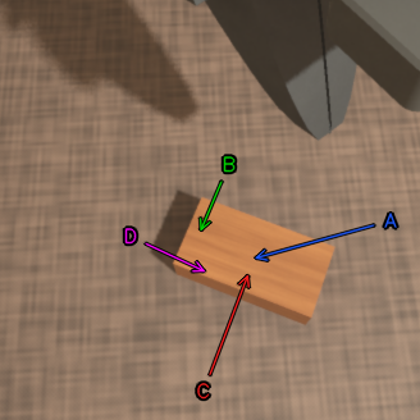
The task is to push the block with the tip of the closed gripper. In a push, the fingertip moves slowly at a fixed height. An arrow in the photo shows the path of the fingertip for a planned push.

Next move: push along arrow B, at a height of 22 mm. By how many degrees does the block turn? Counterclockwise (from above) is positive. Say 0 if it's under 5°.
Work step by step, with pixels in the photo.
The push goes from [221, 181] to [201, 229].
In the photo, it goes mostly down.
The center of mass is at [253, 261].
The push's line passes left of the center of mass.
Pushing down, left of the center of mass, turns it counterclockwise.
Answer: 24
